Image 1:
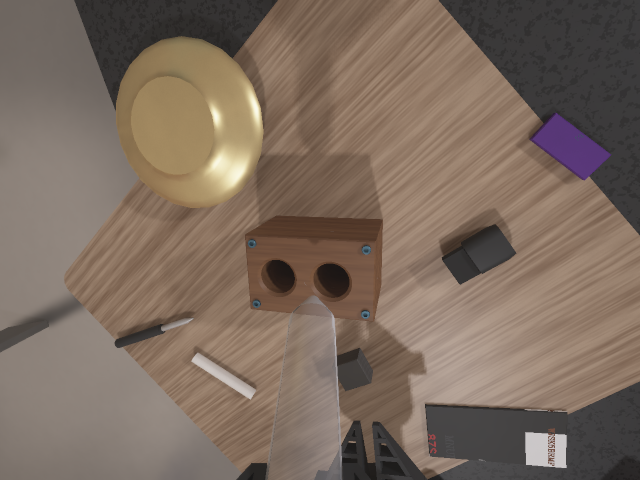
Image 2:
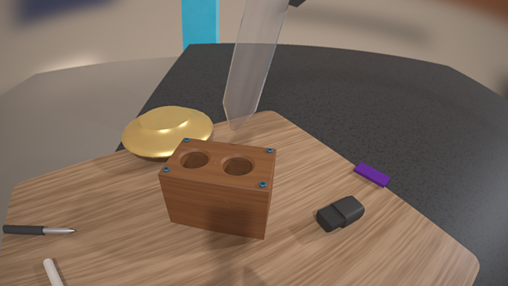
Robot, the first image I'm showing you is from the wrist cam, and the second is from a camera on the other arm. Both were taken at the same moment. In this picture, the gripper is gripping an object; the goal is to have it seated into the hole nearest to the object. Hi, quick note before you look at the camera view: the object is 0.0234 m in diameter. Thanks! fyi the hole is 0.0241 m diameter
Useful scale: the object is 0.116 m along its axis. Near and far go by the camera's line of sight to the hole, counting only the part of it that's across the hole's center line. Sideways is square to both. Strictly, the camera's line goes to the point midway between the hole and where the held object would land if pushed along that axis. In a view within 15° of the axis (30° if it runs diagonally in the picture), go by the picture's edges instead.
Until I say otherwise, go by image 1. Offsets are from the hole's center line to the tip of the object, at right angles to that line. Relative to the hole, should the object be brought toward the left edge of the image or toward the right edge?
It should be brought toward the right edge.

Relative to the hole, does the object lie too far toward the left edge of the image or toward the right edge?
It lies too far toward the left edge.

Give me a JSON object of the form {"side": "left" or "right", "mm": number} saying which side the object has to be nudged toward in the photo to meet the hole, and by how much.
{"side": "right", "mm": 3.9}

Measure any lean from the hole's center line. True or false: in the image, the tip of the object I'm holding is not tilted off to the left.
False
